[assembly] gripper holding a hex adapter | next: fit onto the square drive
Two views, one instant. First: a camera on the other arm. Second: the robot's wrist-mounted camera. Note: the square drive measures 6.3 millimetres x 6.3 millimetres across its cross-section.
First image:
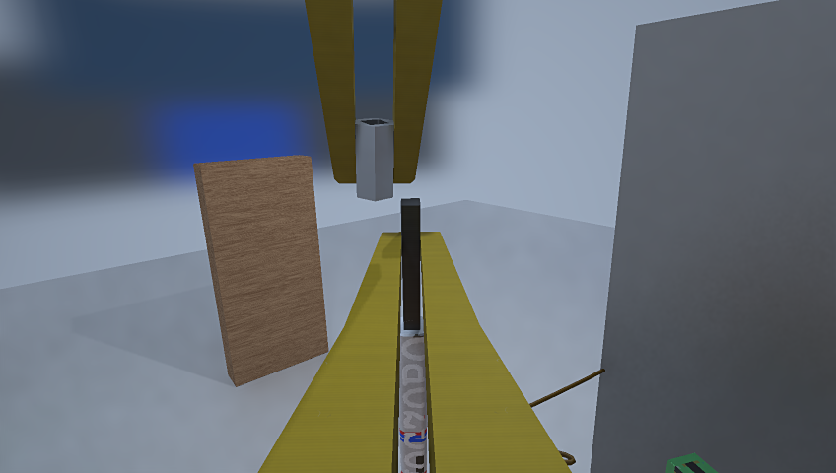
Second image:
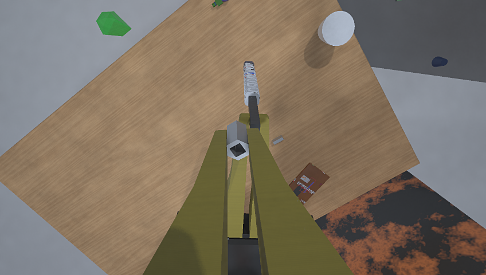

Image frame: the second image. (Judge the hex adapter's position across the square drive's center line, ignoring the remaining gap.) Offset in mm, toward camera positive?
1.1 mm
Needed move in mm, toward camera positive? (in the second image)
-1.1 mm
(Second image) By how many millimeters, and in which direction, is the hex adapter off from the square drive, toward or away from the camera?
1.1 mm toward the camera
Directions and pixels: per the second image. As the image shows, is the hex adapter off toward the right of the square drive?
No
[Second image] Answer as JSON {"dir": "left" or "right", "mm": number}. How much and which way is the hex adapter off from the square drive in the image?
{"dir": "left", "mm": 11.5}
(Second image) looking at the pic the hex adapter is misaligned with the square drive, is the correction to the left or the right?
to the right
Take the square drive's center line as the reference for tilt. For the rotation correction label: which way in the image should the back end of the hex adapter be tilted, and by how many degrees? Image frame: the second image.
Left, 2°
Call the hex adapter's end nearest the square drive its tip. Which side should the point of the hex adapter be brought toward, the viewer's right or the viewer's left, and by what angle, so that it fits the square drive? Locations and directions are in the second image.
The viewer's right, 2°
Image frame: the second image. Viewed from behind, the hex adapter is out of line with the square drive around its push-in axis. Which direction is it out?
Counterclockwise
